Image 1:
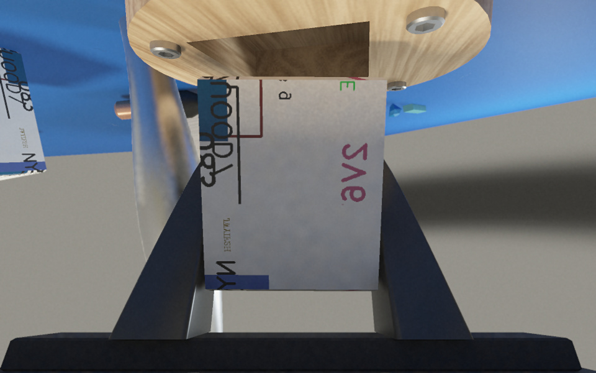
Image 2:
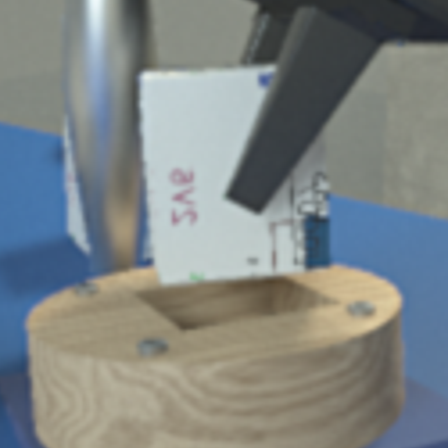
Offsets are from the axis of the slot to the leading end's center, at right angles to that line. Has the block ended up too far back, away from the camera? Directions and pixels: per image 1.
No
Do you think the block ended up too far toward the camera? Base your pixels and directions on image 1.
Yes
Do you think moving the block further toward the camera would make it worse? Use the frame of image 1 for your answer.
Yes
